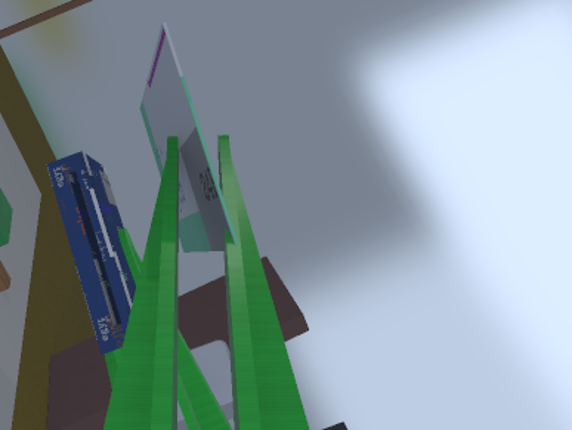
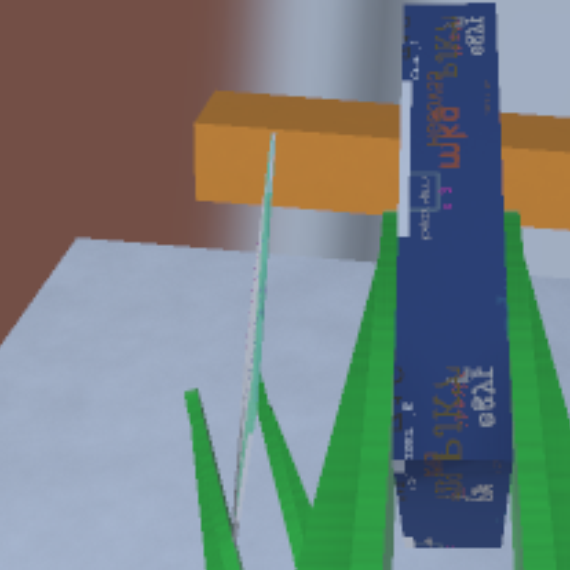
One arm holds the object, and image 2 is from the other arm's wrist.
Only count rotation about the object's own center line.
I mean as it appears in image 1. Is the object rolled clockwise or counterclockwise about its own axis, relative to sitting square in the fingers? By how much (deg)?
17 degrees counterclockwise
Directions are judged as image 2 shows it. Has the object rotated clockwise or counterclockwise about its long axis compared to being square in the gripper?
clockwise
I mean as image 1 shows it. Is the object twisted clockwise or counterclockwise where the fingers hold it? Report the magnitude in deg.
17 degrees counterclockwise
